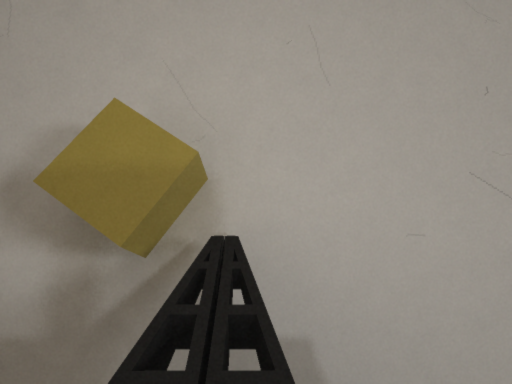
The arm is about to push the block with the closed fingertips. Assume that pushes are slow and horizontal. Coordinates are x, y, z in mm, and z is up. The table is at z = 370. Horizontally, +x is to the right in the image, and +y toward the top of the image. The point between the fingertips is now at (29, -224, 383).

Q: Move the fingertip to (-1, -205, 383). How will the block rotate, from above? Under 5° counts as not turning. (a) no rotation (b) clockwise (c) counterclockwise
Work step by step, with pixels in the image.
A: The push goes from (225, 240) to (147, 190).
In the image, it goes mostly left.
The center of mass is at (130, 180).
The push's line passes through the center of mass.
Pushing left, through the center of mass, slides it with almost no turn.
Answer: a

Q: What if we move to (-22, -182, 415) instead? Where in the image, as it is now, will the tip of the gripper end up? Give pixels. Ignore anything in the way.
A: (55, 83)
